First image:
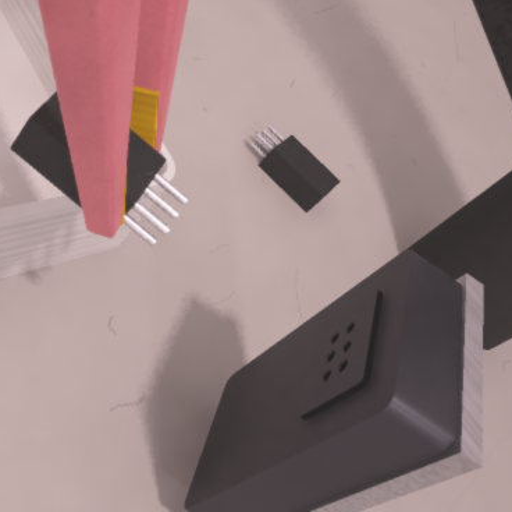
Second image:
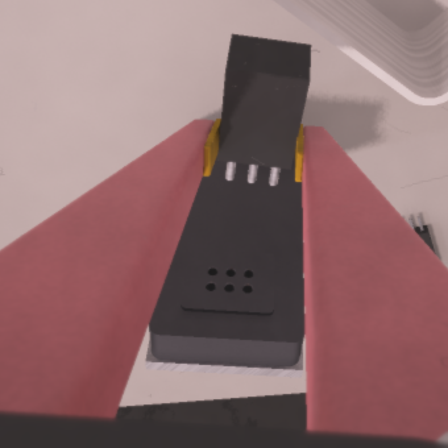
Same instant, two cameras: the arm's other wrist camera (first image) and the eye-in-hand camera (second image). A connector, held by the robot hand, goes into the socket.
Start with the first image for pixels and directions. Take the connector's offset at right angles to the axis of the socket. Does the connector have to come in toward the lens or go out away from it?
in

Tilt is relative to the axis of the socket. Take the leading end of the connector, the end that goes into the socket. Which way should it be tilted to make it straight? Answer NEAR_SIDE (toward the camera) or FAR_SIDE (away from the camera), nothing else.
NEAR_SIDE

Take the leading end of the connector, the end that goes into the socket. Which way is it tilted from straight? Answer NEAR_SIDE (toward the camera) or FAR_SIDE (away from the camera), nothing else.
FAR_SIDE

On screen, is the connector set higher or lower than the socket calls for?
higher

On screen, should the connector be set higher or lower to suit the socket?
lower

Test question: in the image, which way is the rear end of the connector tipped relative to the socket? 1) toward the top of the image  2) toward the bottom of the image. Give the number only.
1

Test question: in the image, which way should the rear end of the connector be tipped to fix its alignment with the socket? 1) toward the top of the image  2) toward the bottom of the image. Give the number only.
2
